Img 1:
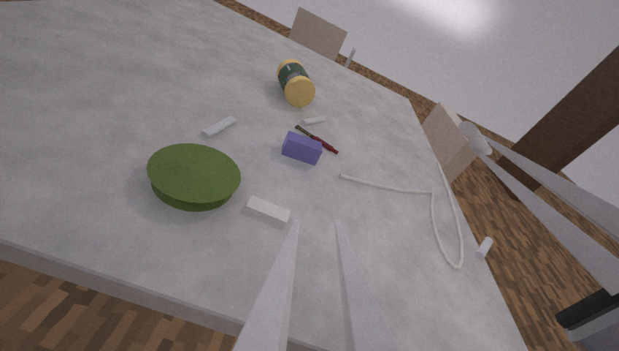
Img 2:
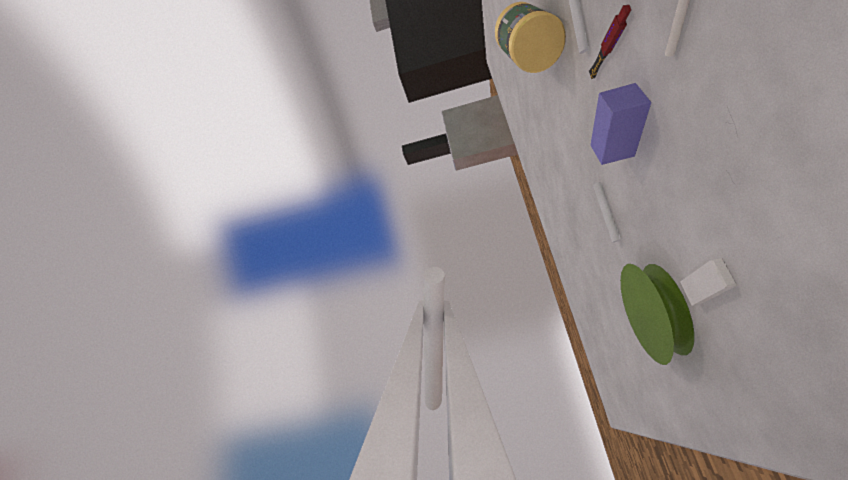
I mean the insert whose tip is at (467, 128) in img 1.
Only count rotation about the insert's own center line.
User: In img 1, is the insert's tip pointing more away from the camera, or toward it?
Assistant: Toward
